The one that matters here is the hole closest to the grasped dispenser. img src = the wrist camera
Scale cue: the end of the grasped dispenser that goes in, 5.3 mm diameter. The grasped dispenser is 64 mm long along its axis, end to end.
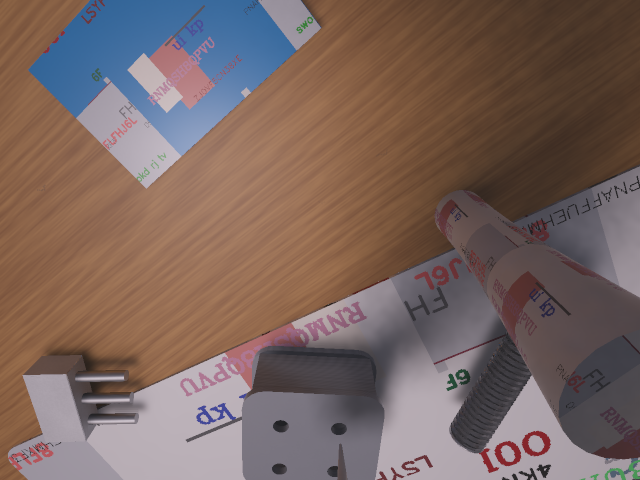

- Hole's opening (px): (338, 429)
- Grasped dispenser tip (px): (340, 444)
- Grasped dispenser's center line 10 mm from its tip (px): (341, 468)
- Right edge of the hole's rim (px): (346, 428)
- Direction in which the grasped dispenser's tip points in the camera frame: [0.00, -0.36, 0.93]
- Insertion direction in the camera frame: [0.00, -0.36, 0.93]
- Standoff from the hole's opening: 10.3 mm
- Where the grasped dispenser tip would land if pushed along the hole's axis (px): (339, 423)
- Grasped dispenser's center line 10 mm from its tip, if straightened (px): (341, 468)

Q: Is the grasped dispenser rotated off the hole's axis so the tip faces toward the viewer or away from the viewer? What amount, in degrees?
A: 0°

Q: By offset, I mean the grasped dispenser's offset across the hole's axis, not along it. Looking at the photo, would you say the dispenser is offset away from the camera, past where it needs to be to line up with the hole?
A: No

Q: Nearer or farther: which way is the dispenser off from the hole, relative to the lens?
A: Nearer
